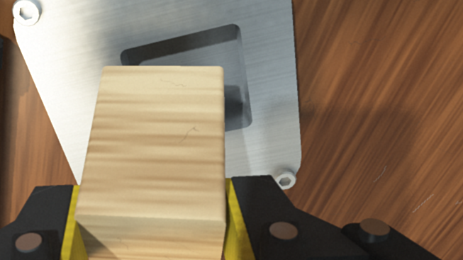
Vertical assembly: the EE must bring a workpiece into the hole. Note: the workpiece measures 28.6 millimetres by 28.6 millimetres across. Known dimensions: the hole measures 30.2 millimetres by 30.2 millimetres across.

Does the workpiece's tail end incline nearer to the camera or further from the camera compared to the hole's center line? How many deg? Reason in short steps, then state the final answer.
If it were straight, the workpiece would be seen about 30° from end-on
It's seen about 47° from end-on
Its tail end leans 47 - 30 = 17° further from the camera, so its leading end points nearer to the camera
Answer: further, 17°
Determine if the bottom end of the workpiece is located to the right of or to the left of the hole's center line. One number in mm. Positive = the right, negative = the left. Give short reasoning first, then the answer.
Leading end at [163, 108], hole at [188, 90]
Gap along the axis ≈ 5.5 mm
Pushed straight in, it lands at [163, 97]
Its miss has a component of 26.2 px to the left
Scale that way ≈ 3.81 px/mm
Offset = 26.2 / 3.81 = 6.9 mm
Answer: -6.9
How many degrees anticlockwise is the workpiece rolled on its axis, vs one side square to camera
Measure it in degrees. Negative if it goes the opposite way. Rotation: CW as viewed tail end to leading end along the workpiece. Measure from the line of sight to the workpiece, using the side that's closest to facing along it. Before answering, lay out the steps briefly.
Across its leading end, its midline runs from [108, 107] to [220, 108]
Square to the camera, that would run from [108, 104] to [219, 112]
So it's rolled about 5° anticlockwise
Answer: 5
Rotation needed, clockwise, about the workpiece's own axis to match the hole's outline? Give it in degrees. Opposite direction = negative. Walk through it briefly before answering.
Across its leading end, its midline runs from [108, 107] to [220, 108]
Matched to the hole, that would run from [111, 114] to [219, 101]
So it's rolled about 11° clockwise
Answer: -11
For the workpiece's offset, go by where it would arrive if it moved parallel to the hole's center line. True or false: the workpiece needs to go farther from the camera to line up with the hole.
False
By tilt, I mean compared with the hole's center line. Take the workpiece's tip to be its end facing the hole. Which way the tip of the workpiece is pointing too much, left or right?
It points too much to the right.
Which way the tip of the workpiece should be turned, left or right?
It should be turned to the left.
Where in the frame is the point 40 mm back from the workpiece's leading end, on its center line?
[152, 248]
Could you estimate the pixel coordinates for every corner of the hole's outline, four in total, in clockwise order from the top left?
[117, 51], [239, 21], [253, 126], [146, 147]
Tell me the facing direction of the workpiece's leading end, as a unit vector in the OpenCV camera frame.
[0.10, -0.82, 0.57]
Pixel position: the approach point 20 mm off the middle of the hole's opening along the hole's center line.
[194, 131]
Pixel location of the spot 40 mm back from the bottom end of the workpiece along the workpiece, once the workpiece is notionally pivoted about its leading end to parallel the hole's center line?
[168, 213]
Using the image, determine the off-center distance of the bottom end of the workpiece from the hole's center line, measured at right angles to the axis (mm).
7.0 mm
